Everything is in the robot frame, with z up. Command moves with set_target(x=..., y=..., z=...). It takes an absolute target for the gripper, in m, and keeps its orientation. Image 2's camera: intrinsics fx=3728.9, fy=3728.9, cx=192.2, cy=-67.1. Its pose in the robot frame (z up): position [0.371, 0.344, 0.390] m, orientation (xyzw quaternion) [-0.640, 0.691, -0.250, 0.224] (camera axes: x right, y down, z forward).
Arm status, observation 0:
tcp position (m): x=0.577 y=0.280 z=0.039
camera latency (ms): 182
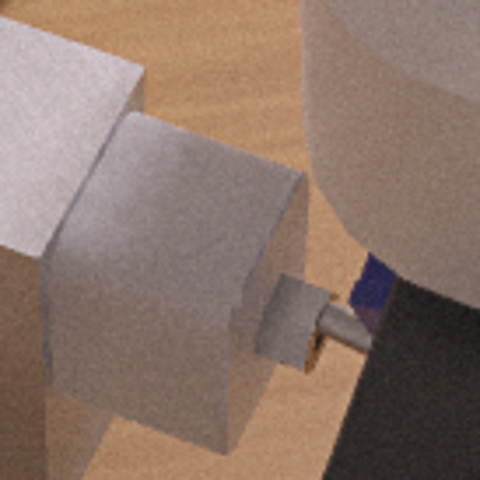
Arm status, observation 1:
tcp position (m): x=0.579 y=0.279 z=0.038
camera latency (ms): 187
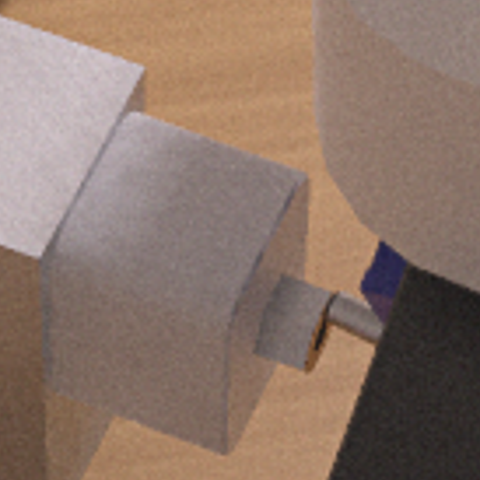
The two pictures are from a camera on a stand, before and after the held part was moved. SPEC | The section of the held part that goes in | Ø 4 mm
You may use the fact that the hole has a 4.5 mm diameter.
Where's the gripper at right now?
x=0.579 y=0.279 z=0.038
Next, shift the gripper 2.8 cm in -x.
set_target(x=0.551, y=0.279, z=0.038)
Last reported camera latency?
187 ms
